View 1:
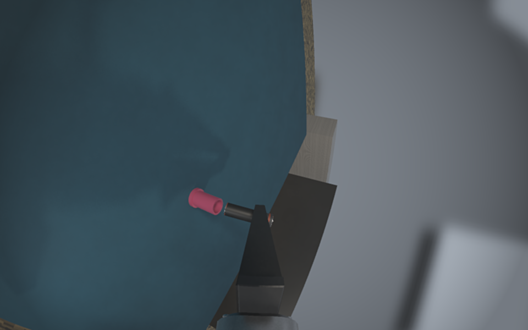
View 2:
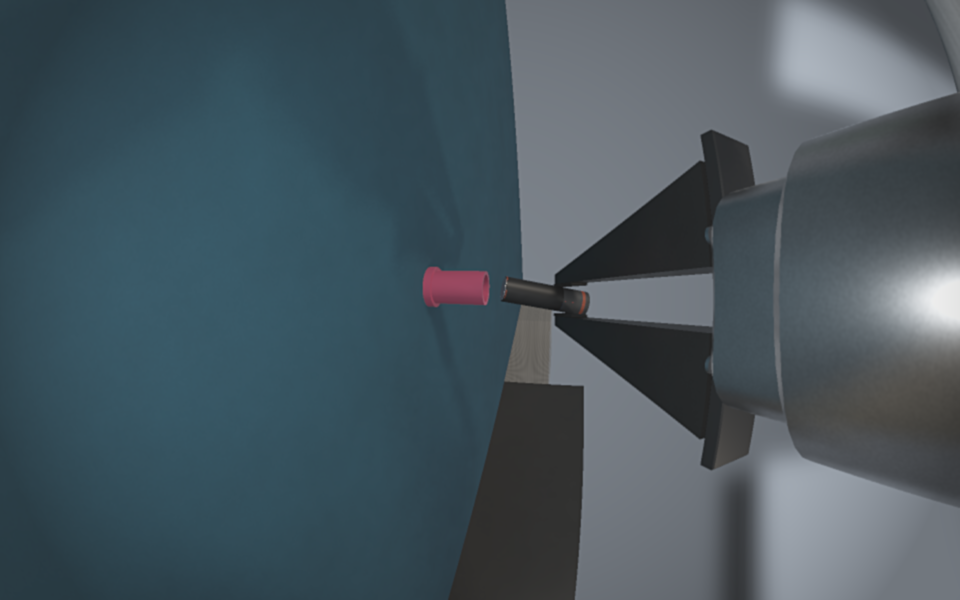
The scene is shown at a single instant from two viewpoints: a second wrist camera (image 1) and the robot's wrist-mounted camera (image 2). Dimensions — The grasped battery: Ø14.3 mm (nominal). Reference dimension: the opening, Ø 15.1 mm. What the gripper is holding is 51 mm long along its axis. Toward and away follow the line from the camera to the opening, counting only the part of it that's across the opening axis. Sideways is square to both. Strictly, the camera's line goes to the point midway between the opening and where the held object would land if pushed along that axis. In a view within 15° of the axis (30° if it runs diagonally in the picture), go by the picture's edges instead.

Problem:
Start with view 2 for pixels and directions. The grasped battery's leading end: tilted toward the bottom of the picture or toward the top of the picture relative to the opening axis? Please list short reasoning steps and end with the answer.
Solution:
Leading end at [503, 288]
50 mm back along its center line: [585, 303]
If it were straight, that would be at [593, 291]
The difference has a component of 13.1 px toward the bottom of the picture
At about 1.77 px/mm, that's 13.1 / 1.77 = 7.4 mm
Its tail end leans asin(7.4 / 50) = 9° that way, so its leading end points toward the top of the picture
So: Up

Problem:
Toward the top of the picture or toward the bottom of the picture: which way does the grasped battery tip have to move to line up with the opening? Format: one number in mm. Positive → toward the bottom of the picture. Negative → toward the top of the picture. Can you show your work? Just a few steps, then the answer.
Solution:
Leading end at [503, 288], opening at [485, 288]
Gap along the axis ≈ 9.3 mm
Pushed straight in, it lands at [486, 288]
Its miss has a component of 0.0 px toward the bottom of the picture
Scale that way ≈ 1.8 px/mm
Offset = 0.0 / 1.8 = 0.0 mm
So: 0.0

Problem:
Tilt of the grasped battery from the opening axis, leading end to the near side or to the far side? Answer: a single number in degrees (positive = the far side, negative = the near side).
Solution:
-19
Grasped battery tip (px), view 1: [225, 208]
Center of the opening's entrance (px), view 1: [217, 206]
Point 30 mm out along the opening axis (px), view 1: [241, 216]
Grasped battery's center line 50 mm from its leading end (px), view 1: [271, 221]
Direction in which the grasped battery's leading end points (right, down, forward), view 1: [-0.97, -0.25, 0.02]
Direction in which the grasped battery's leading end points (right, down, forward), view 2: [-0.98, -0.17, -0.12]
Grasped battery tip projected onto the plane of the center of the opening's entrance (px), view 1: [218, 205]
